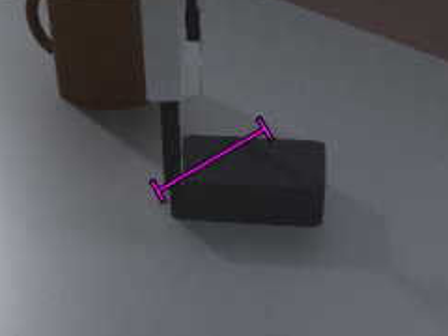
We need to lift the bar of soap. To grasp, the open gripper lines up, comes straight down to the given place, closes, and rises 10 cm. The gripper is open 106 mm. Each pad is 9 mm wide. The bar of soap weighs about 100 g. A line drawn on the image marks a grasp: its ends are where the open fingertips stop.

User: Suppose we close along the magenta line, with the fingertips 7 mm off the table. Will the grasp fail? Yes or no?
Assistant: Yes
